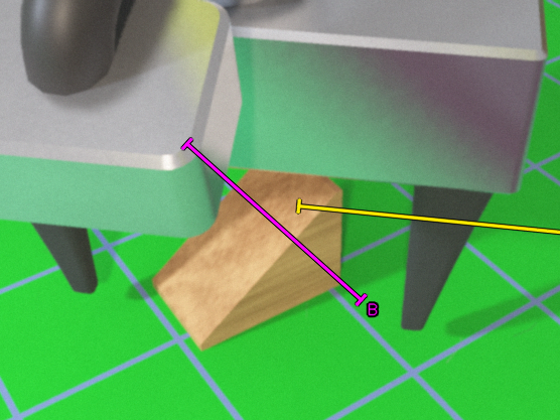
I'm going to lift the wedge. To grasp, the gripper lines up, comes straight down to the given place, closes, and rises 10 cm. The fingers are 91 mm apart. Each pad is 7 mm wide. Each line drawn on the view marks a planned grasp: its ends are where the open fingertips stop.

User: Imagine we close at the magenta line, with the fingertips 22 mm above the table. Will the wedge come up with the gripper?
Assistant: Yes
